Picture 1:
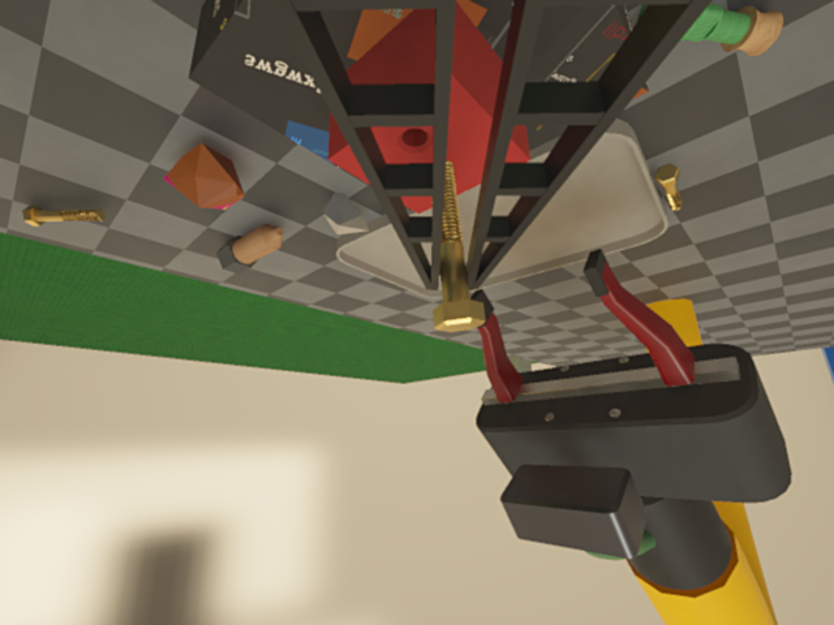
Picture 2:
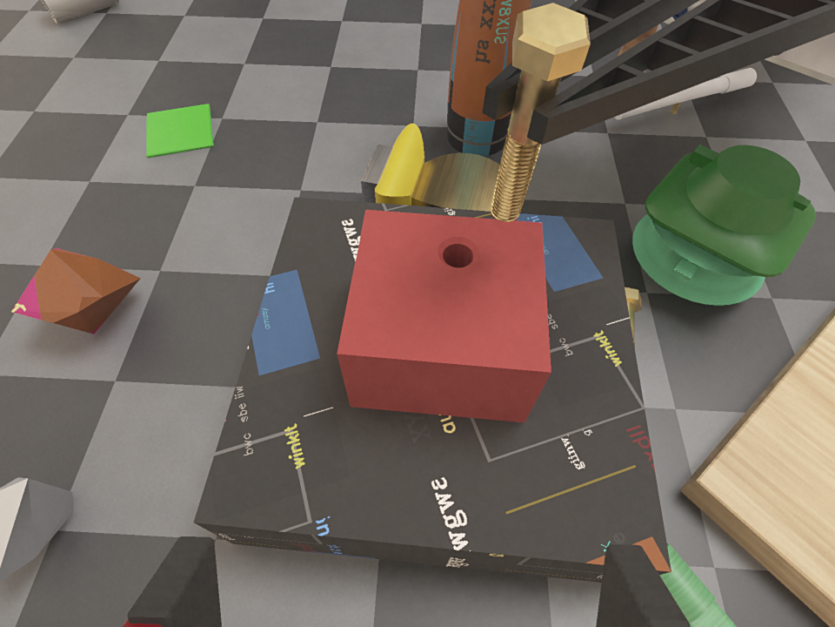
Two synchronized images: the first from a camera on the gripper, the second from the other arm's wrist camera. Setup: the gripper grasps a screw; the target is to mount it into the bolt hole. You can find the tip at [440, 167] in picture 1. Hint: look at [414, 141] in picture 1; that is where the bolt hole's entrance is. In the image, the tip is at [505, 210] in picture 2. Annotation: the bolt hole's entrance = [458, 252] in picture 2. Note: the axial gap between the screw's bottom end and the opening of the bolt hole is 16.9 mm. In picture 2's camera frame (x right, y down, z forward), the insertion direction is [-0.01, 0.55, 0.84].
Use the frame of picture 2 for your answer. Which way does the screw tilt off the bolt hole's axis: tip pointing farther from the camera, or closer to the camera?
Farther

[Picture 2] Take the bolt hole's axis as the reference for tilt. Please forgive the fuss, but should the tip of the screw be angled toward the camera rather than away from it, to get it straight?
Yes

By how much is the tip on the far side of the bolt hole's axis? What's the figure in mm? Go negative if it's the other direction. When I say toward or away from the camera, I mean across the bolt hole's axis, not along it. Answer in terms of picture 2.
+2.4

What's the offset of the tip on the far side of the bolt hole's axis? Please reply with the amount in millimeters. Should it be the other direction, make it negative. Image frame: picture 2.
+2.4
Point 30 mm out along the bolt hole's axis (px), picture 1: [417, 218]
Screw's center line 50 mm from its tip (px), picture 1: [459, 324]
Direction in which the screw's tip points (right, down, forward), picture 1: [-0.09, -0.97, 0.24]
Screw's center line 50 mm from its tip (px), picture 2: [553, 29]
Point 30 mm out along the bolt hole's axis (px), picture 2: [468, 172]
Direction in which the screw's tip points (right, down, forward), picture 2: [-0.01, 0.47, 0.88]
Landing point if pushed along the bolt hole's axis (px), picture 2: [496, 252]
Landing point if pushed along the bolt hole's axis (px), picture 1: [438, 122]

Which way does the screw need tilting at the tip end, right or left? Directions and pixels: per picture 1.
Right

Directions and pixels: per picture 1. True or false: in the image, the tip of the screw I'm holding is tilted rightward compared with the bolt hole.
False
